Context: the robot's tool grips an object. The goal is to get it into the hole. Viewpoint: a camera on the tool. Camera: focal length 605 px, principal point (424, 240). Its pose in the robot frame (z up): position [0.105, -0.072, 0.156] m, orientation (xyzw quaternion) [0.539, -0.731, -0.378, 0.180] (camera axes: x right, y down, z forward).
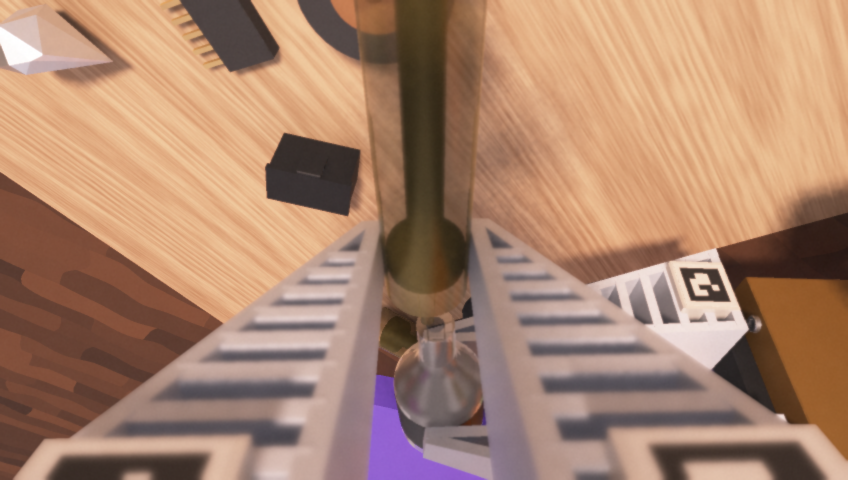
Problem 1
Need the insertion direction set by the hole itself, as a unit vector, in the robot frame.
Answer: [-0.95, 0.32, -0.04]
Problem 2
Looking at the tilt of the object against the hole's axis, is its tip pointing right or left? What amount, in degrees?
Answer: 2° left
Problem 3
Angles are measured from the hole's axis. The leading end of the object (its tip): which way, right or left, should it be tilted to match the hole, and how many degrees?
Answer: Right, 2°
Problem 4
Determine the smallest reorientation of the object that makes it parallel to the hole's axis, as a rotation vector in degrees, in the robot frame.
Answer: [0, 0, 2]
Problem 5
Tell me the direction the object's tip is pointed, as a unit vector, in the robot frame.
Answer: [-0.94, 0.35, -0.03]
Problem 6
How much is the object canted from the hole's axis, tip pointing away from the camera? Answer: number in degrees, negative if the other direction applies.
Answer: 0
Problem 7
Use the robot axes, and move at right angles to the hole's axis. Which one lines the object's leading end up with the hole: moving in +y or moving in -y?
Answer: -y
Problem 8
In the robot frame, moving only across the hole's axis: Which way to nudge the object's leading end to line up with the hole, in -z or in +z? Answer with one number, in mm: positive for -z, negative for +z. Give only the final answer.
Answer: 0.4
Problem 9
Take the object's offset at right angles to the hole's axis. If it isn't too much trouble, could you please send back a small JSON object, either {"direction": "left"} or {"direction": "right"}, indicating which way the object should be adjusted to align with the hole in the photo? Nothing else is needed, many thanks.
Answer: {"direction": "right"}
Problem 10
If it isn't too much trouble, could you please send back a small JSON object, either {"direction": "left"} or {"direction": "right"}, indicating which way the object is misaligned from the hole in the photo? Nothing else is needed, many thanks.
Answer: {"direction": "left"}
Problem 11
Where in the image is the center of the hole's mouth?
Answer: (435, 324)
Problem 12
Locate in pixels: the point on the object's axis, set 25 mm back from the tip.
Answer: (425, 253)
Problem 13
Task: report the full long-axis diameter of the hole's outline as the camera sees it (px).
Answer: 18
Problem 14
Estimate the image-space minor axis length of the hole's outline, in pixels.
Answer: 16
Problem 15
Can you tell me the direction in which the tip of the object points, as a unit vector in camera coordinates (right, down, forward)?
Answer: [0.01, 0.63, 0.78]
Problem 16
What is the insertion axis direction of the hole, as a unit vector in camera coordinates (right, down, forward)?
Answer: [0.05, 0.63, 0.77]
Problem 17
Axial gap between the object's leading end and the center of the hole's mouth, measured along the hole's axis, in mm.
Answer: 2.5 mm
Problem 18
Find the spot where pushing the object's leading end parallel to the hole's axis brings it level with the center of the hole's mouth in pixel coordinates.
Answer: (427, 325)
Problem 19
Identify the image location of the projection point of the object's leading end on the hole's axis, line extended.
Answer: (435, 319)
